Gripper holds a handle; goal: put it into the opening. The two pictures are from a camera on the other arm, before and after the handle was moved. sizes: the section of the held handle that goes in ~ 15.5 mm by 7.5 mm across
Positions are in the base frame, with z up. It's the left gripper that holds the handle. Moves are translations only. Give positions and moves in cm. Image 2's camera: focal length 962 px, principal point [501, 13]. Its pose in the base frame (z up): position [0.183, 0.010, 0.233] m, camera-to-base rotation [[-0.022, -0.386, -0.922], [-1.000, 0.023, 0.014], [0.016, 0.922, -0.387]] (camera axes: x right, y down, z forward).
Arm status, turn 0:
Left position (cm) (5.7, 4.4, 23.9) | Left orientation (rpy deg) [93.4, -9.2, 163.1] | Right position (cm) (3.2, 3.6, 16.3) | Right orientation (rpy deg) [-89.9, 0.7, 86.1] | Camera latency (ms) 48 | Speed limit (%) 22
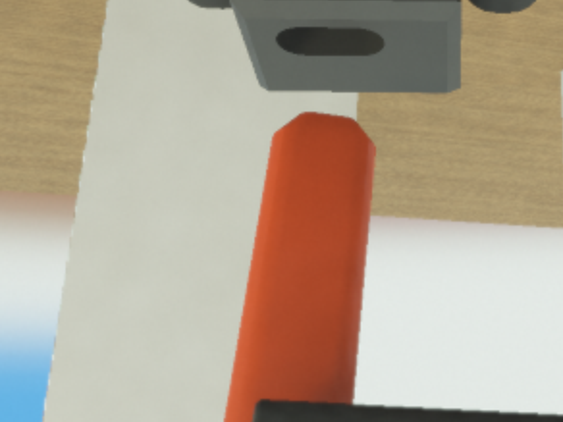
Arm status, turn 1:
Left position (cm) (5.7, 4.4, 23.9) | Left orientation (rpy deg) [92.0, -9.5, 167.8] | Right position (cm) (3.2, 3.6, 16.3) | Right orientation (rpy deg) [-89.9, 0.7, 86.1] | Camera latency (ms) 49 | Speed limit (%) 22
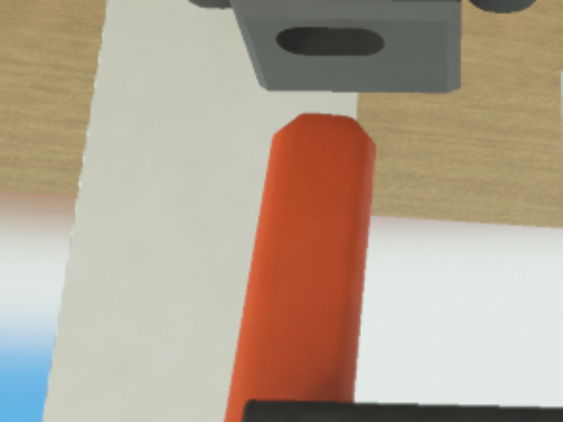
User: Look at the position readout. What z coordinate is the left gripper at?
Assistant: 23.9 cm
